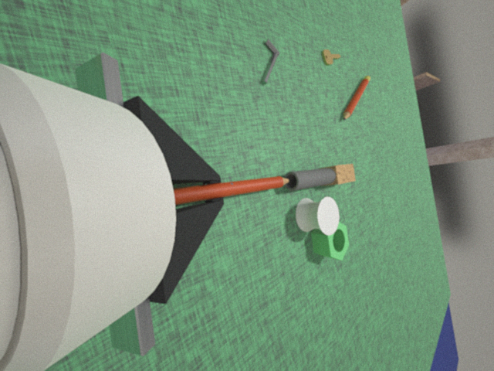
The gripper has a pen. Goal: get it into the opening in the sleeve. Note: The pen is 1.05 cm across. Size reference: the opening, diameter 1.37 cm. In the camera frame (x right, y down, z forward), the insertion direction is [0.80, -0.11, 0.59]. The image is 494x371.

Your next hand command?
It's lined up and straight, so push it straight in.

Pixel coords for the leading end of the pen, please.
(290,180)

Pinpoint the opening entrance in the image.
(290,181)

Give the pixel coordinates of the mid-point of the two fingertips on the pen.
(218,190)

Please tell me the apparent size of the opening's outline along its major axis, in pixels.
14 px

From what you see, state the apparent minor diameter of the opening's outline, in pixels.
11 px

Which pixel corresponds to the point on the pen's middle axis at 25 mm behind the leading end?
(271,183)

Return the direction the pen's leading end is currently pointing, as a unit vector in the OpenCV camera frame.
[0.80, -0.11, 0.59]

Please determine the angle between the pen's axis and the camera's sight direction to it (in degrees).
41°

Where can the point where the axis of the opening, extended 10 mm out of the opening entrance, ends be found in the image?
(283,182)

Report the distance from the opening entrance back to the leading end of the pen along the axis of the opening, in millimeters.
0 mm

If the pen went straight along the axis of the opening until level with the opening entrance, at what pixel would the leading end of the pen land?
(290,180)
